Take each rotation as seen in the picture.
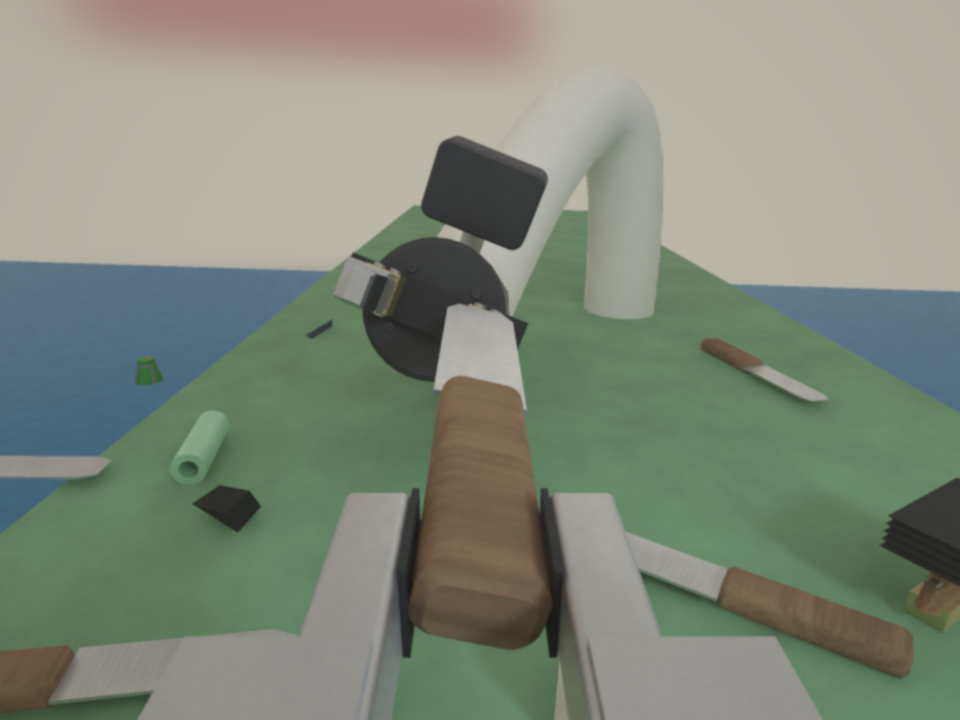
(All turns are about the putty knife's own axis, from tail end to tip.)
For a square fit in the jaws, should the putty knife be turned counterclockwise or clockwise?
counterclockwise

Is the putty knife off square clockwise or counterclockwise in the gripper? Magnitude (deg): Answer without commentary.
clockwise, 14°
